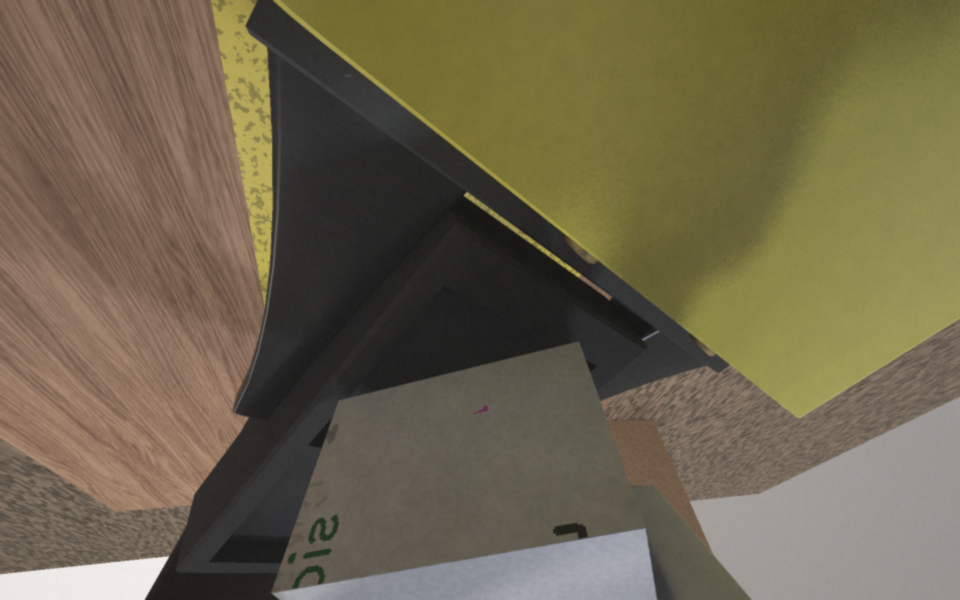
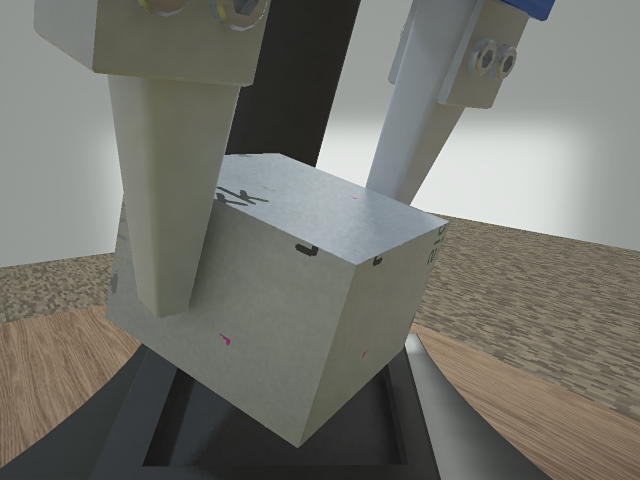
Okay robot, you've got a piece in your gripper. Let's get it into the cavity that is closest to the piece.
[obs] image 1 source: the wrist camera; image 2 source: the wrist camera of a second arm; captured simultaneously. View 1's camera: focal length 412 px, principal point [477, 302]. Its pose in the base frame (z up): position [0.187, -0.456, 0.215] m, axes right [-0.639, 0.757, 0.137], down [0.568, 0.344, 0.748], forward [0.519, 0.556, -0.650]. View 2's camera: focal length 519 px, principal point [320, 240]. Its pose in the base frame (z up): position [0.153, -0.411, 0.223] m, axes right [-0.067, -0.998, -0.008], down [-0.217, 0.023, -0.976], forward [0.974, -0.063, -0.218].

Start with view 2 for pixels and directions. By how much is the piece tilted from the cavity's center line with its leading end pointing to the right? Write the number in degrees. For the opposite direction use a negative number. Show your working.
Leading end at [267, 335]
20 mm back along its center line: [296, 228]
If it were straight, that would be at [262, 228]
The difference has a component of 33.9 px to the right
At about 6.39 px/mm, that's 33.9 / 6.39 = 5.3 mm
Its rear end leans asin(5.3 / 20) = 15° that way, so its leading end points to the left
So: -15
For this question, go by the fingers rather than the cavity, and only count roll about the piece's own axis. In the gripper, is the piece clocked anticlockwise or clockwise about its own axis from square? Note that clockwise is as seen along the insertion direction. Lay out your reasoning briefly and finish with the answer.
Across its leading end, its midline runs from [189, 289] to [360, 389]
Square in the fingers, that would run from [205, 285] to [347, 398]
So it's rolled about 12° anticlockwise
So: anticlockwise
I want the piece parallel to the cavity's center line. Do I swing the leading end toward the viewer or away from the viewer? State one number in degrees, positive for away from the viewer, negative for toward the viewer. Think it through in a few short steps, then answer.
If it were straight, the piece would be seen about 55° from end-on
It's seen about 60° from end-on
Its rear end leans 60 - 55 = 5° away from the viewer, so its leading end points toward the viewer
So: 5
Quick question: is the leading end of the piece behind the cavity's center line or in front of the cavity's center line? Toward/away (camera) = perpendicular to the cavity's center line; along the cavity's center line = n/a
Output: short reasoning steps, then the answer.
View 2: leading end at [267, 335], cavity at [282, 377]
View 1: leading end at [489, 449], cavity at [461, 403]
Let g be the gap along the axis, d the offset away from view 2's camera, and s the offset to the right in view 2
s ≈ -2.3 mm
In view 2 it looks 7.1 mm out along the axis: 0.77 g + 0.64 d + 0.01 s = 7.1
In view 1 it looks 2.2 mm across the axis (right is positive): -0.71 d - 0.7 s = 2.2
Solving: g = 9.9 mm, d = -0.8 mm
So: in front
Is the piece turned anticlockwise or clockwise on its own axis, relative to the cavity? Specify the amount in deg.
clockwise, 32 degrees
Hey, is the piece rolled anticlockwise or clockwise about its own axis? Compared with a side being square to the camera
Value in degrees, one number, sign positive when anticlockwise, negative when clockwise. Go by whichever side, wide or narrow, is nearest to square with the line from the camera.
-29
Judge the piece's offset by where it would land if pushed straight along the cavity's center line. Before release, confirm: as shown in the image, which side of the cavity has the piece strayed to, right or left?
Left
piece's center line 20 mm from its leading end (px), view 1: [495, 579]
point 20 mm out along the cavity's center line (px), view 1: [494, 509]
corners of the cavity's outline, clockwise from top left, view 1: [444, 285], [597, 366], [472, 476], [307, 445]
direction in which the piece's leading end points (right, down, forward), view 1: [-0.02, -0.55, 0.84]
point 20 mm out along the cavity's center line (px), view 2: [279, 280]
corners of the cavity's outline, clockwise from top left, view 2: [195, 317], [377, 316], [408, 464], [141, 466]
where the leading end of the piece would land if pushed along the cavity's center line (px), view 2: [269, 380]
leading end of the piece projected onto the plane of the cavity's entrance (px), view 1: [473, 403]
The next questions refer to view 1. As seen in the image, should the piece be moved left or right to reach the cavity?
Left
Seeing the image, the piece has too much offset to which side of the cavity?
The right
